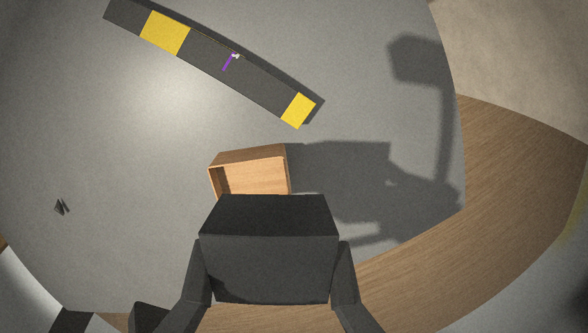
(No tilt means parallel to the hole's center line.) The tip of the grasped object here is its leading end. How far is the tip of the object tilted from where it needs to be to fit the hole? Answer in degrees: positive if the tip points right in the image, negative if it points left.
+1.8°
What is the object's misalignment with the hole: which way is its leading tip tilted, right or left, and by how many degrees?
Right, 1.8 degrees
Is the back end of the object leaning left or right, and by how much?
Left, 1.8°
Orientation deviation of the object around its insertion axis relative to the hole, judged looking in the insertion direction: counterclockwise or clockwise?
clockwise
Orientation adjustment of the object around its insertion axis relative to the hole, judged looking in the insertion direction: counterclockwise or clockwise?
counterclockwise
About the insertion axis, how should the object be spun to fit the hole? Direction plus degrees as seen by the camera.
CCW 8.6°
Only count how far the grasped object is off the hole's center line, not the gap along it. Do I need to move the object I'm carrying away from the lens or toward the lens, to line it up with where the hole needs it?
I need to move it away from the lens.
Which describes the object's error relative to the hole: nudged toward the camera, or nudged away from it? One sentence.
It's nudged toward the camera.
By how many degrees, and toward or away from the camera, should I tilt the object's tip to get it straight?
7.8 degrees, toward the camera.
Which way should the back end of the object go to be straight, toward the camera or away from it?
Away from the camera, by 7.8°.
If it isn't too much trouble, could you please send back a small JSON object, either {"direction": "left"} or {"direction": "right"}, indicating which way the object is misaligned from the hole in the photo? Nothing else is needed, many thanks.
{"direction": "right"}
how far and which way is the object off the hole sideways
18.2 mm right
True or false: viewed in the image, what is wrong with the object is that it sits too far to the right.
True
